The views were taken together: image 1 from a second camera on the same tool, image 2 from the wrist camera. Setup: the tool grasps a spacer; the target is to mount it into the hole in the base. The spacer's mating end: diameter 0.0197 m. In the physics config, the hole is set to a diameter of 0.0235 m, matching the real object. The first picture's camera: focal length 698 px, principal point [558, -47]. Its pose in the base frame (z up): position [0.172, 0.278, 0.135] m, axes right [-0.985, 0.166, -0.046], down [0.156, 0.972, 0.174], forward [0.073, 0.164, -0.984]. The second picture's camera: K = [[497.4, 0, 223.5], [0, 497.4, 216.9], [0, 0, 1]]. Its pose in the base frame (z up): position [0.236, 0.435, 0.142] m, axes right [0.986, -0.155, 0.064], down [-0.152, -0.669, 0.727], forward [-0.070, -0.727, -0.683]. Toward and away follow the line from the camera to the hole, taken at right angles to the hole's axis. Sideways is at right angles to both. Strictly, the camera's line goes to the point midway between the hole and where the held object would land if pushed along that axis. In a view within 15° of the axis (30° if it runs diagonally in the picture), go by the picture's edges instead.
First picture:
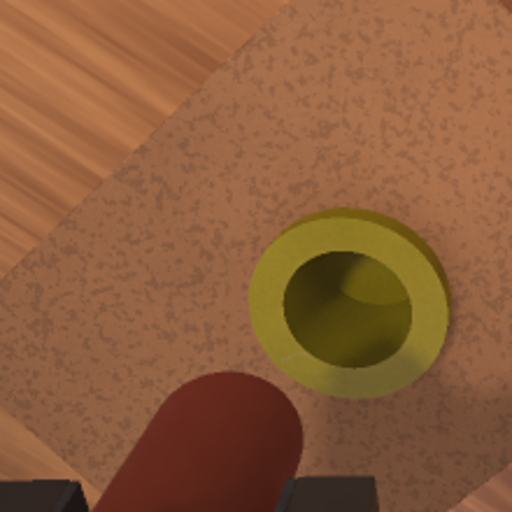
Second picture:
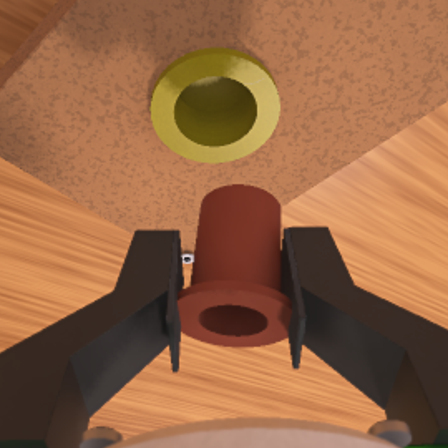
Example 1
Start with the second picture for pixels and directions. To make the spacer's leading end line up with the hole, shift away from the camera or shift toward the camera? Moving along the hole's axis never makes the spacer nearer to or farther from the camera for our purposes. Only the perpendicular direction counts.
toward
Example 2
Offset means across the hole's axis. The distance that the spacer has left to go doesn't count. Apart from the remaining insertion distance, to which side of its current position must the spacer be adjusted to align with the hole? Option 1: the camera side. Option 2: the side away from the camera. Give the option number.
1
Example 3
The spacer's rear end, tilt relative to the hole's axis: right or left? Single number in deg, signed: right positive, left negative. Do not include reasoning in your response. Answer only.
-8
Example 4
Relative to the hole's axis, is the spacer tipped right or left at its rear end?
left
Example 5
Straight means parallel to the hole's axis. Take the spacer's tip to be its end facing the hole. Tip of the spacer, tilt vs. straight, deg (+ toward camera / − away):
5°
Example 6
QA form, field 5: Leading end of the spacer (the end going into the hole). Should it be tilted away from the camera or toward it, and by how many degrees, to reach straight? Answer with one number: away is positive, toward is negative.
5°
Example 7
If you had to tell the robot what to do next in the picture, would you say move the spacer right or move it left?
I'd say move it left.
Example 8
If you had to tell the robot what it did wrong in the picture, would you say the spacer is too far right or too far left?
I'd say it's too far right.
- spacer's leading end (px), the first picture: [226, 443]
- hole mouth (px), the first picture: [347, 310]
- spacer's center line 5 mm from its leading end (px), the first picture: [211, 474]
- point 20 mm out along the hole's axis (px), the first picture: [301, 400]
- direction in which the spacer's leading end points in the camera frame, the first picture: [-0.09, -0.07, 0.99]
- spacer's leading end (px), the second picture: [240, 211]
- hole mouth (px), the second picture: [215, 113]
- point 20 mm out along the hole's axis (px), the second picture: [219, 160]
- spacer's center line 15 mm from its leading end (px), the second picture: [237, 263]
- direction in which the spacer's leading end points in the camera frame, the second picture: [0.08, -0.79, 0.61]
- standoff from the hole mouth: 33.0 mm
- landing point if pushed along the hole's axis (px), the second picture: [230, 128]
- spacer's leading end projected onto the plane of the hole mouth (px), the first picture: [321, 282]
